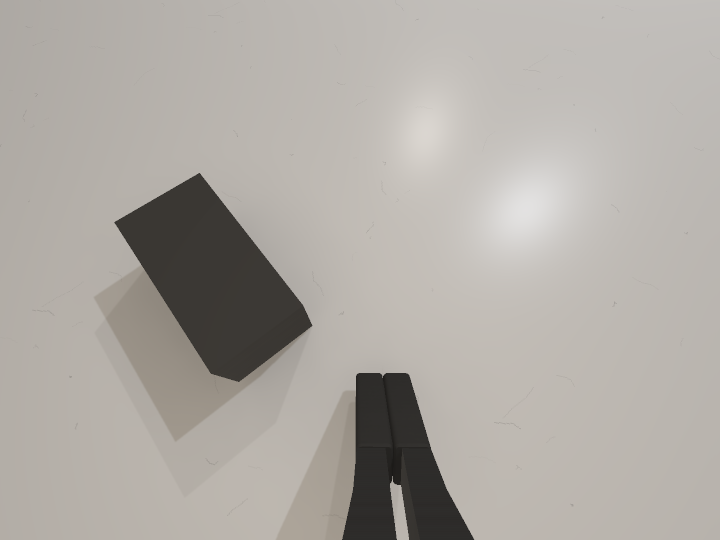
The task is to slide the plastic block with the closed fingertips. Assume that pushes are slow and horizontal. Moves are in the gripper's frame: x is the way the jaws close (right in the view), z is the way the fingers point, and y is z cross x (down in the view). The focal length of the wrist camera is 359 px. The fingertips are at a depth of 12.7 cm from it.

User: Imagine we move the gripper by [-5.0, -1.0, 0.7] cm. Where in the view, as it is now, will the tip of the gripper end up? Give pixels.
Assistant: [245, 351]

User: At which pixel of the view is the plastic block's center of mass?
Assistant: [219, 277]

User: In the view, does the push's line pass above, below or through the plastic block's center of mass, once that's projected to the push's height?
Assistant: Below it

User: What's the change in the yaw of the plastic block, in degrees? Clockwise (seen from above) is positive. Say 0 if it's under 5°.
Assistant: 18

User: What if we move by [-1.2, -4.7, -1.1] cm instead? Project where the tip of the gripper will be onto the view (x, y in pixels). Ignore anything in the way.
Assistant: [349, 263]

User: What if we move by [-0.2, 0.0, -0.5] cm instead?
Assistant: [378, 396]

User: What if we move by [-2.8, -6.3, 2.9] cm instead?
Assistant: [309, 203]
